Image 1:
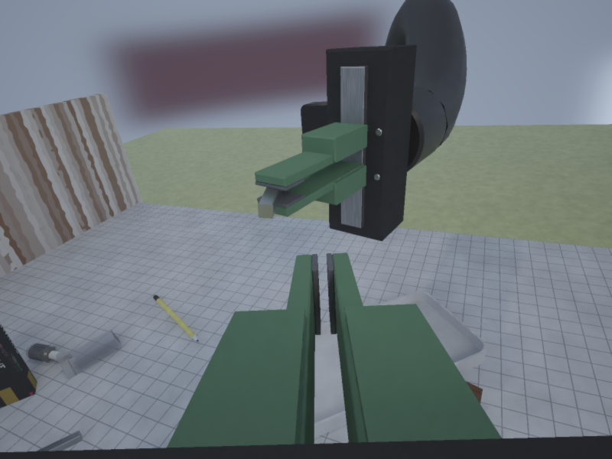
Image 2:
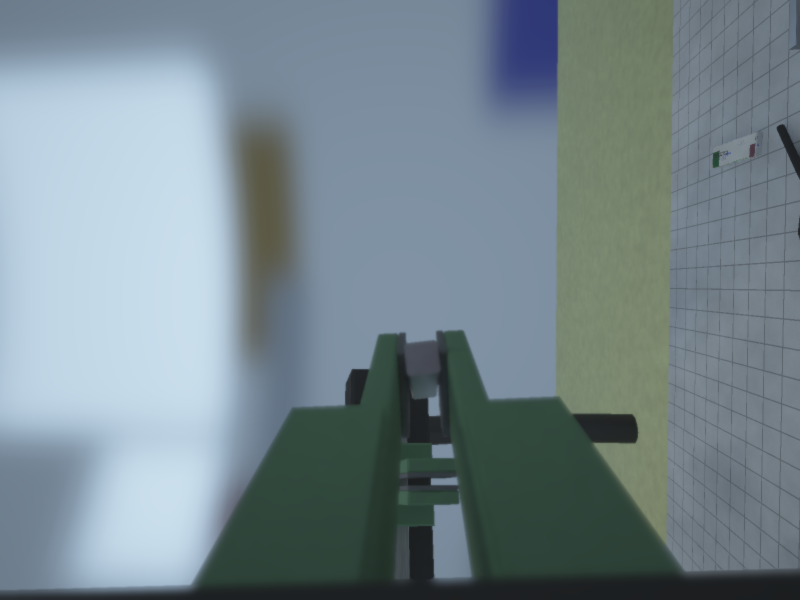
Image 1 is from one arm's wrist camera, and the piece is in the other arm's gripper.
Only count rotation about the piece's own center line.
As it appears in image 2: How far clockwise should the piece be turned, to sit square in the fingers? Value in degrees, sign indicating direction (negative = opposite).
4
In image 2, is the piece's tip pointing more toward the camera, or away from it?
Away
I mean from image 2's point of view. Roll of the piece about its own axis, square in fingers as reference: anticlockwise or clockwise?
Anticlockwise
